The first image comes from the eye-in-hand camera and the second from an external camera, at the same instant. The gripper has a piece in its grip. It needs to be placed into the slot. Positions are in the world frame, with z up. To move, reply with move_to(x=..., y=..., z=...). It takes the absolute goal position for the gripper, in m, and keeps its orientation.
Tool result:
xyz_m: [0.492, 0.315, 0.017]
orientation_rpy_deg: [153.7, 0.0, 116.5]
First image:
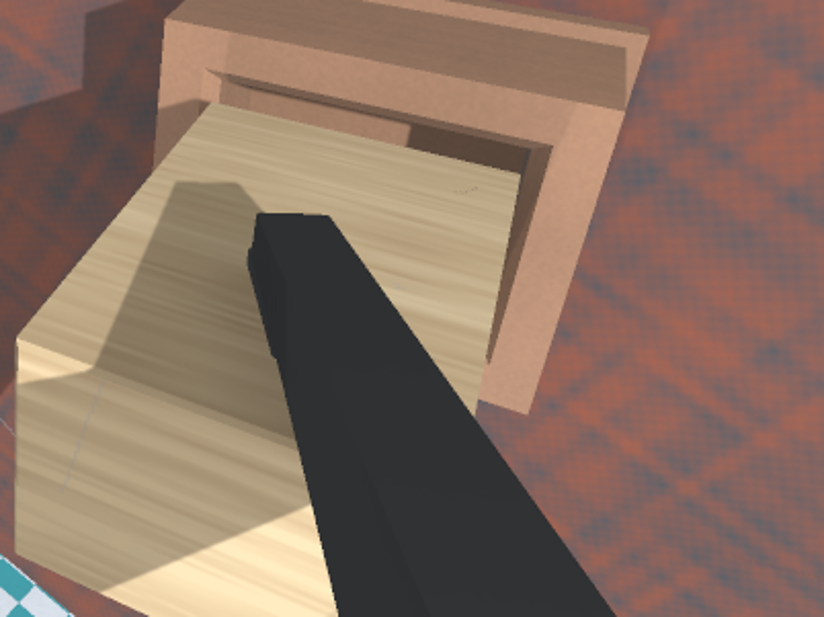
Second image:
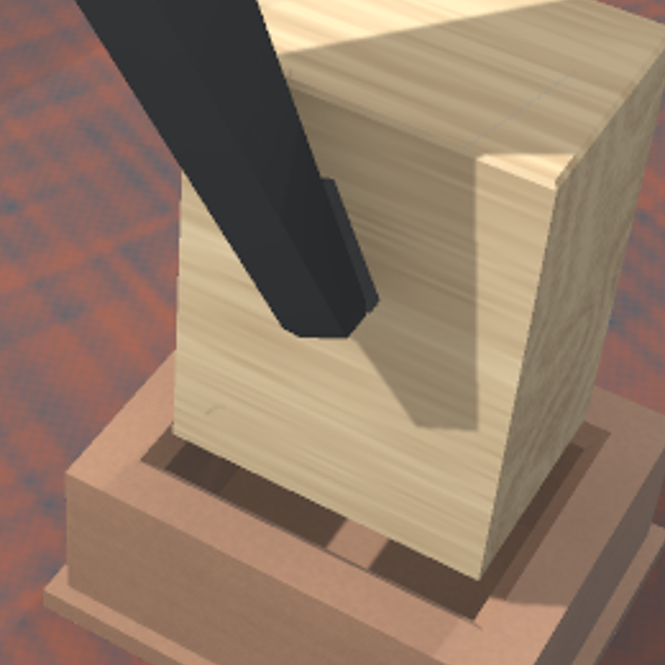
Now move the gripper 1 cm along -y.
move_to(x=0.492, y=0.305, z=0.017)
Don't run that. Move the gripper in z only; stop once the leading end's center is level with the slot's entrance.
move_to(x=0.492, y=0.315, z=0.014)
